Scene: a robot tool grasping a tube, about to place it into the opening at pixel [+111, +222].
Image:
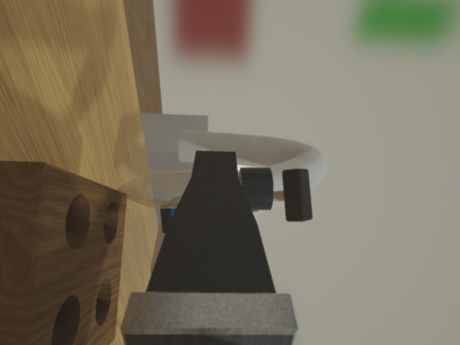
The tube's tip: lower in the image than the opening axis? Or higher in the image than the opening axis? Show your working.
Tip at (118,190), opening at (111,222)
Gap along the axis ≈ 0.2 mm
Pushed straight in, it lands at (118,190)
Its miss has a component of 32.8 px toward the top of the picture
Scale that way ≈ 2.11 px/mm
Offset = 32.8 / 2.11 = 15.5 mm
Final answer: higher

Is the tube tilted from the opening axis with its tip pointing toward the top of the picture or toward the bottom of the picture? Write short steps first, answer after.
Tip at (118,190)
50 mm back along its center line: (220,189)
If it were straight, that would be at (220,192)
The difference has a component of 3.8 px toward the top of the picture
At about 2.0 px/mm, that's 3.8 / 2.0 = 1.9 mm
Its rear end leans asin(1.9 / 50) = 2° that way, so its tip points toward the bottom of the picture
Final answer: down

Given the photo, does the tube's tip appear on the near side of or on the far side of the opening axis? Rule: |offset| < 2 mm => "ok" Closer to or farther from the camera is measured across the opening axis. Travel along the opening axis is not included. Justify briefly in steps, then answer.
Tip at (118,190), opening at (111,222)
Gap along the axis ≈ 0.2 mm
Pushed straight in, it lands at (118,190)
Its miss has a component of 4.7 px to the far side
Scale that way ≈ 0.68 px/mm
Offset = 4.7 / 0.68 = 6.9 mm
Final answer: far side

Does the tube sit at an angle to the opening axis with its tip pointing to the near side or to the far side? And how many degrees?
near side, 1°

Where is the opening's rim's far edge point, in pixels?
(117,222)

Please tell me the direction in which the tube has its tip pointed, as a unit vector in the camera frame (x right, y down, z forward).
[-1.00, 0.01, -0.06]

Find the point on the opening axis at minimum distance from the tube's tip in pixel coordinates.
(111,222)
